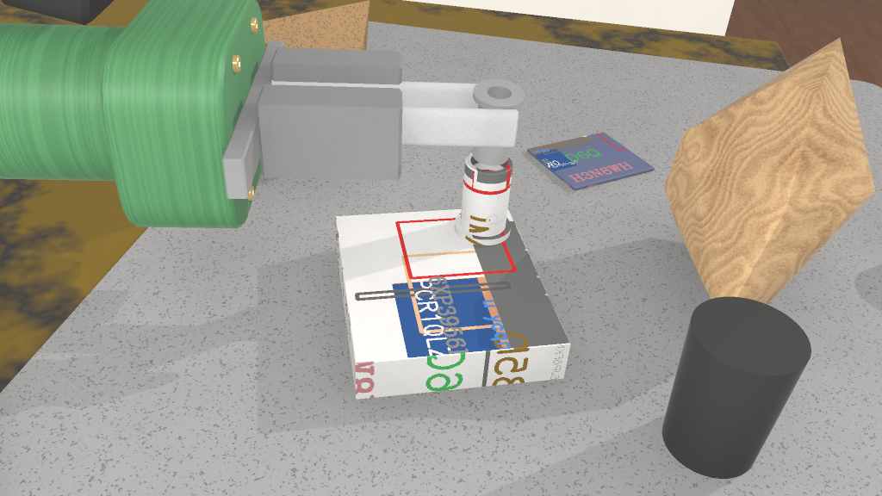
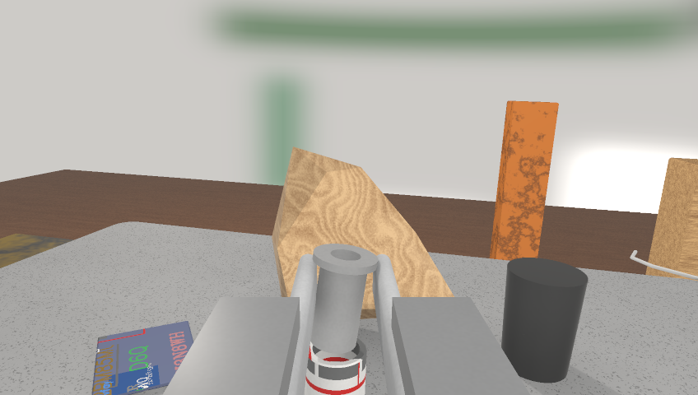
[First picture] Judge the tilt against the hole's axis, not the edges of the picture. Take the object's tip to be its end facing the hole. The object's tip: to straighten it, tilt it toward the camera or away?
Toward, by 6°.
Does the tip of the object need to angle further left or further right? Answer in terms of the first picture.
Further right
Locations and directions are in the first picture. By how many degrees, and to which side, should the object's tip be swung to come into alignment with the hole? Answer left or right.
2 degrees, right
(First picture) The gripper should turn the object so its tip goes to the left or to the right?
So the tip goes to the right.
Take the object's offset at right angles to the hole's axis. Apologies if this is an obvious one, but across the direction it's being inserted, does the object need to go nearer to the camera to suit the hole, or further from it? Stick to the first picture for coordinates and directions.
nearer
